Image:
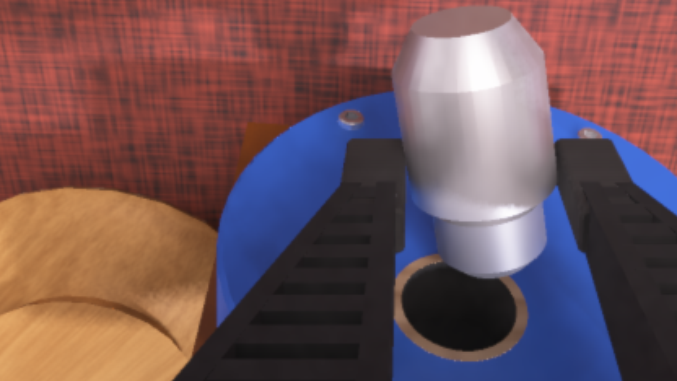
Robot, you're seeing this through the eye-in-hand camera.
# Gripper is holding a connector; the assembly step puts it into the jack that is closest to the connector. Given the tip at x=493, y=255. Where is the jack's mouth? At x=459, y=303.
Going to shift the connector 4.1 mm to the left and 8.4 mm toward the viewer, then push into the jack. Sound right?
No. Swing the connector's rear end 17 degrees to the right and 9 degrees toward the viewer, pivoting on its tip. Then make that move, and push it straight in.
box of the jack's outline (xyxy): [401, 261, 516, 351]
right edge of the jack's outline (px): x=516, y=317
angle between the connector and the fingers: 91 degrees
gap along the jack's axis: 4.1 mm
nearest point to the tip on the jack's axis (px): x=462, y=285
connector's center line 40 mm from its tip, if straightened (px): x=535, y=57
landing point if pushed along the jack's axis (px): x=489, y=273
